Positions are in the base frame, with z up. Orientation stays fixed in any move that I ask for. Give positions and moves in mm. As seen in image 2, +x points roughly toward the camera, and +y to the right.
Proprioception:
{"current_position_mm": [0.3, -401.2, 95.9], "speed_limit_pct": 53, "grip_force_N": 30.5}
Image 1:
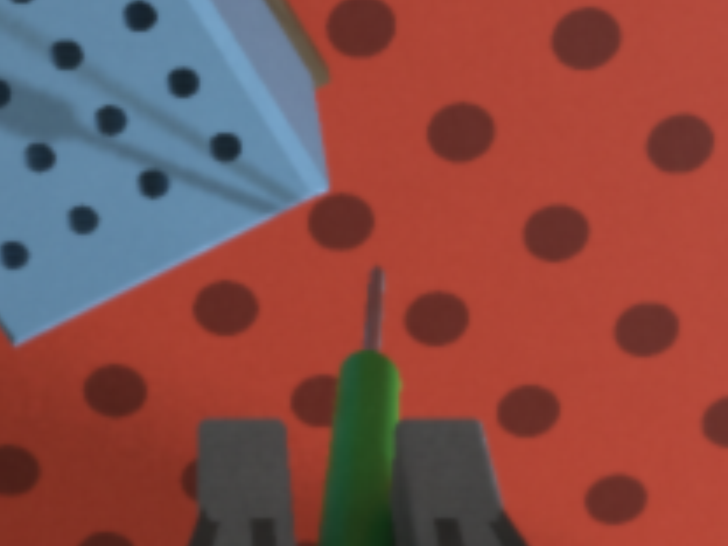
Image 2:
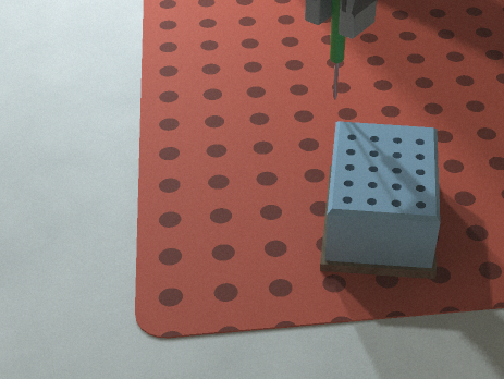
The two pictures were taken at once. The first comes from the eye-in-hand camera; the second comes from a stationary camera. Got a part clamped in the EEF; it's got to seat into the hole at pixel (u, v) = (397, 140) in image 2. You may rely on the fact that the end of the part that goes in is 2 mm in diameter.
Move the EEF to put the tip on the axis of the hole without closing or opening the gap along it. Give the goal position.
[26.4, -373.0, 95.9]
